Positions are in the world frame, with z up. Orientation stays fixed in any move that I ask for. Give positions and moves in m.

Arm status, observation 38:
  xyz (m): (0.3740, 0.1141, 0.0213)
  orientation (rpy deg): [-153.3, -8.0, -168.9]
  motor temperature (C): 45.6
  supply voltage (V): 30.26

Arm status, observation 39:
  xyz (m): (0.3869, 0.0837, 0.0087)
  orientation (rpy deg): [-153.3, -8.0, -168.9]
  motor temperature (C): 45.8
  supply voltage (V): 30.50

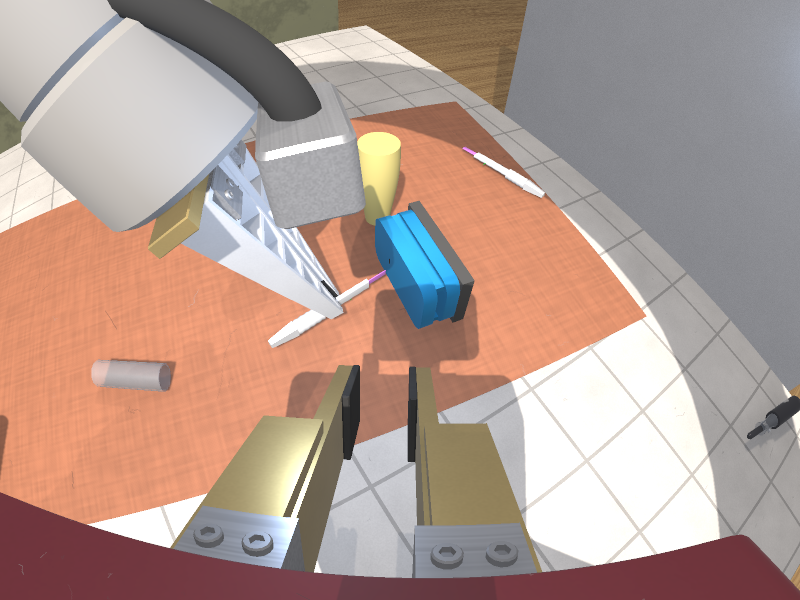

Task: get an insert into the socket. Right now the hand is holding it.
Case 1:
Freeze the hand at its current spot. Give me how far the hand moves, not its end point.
(0.0000, 0.0000, 0.0000)
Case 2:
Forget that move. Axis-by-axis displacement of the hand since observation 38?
(0.0129, -0.0304, -0.0126)
